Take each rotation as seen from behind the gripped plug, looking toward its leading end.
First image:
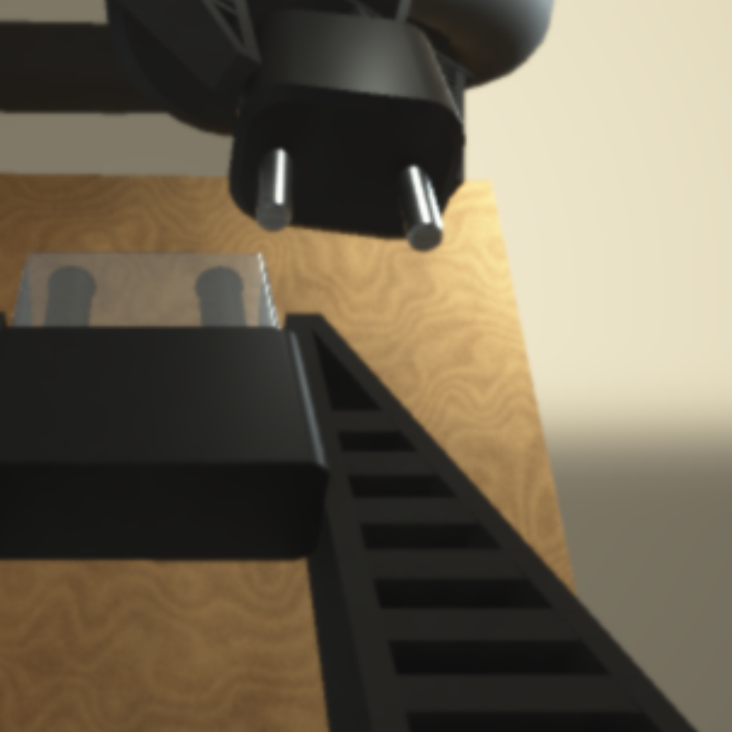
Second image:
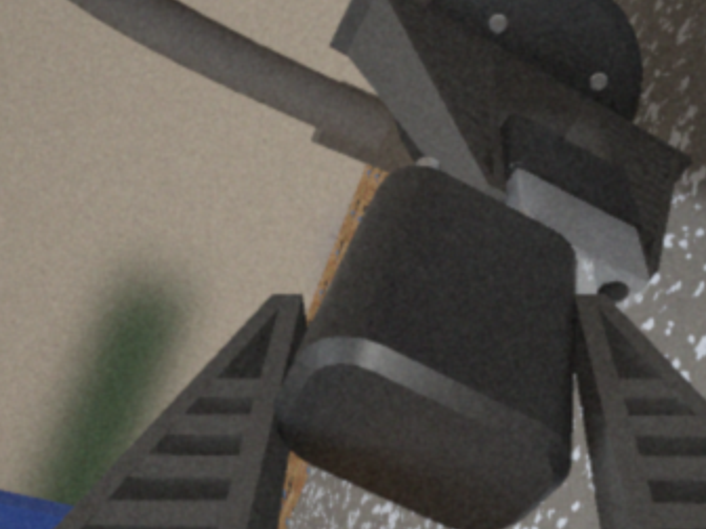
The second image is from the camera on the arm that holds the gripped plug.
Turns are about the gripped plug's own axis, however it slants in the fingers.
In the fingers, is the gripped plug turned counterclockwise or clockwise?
Clockwise
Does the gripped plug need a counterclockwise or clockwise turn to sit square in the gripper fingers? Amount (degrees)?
27 degrees counterclockwise
